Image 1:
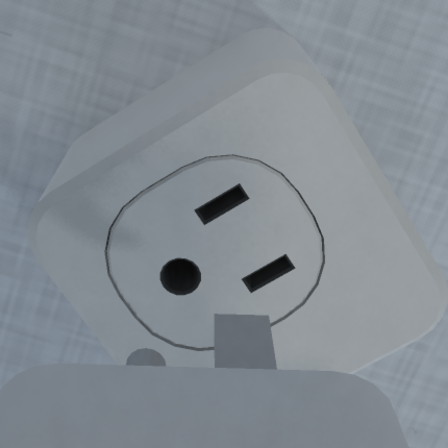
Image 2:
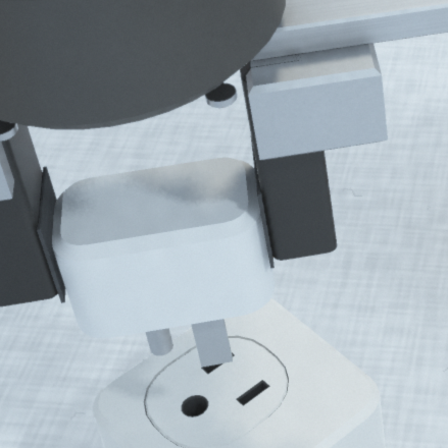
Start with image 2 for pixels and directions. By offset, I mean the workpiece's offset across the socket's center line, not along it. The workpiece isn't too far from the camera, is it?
No, it isn't.
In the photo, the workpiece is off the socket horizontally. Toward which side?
The left side
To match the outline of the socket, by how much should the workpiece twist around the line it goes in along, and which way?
Anticlockwise, 33.9°.
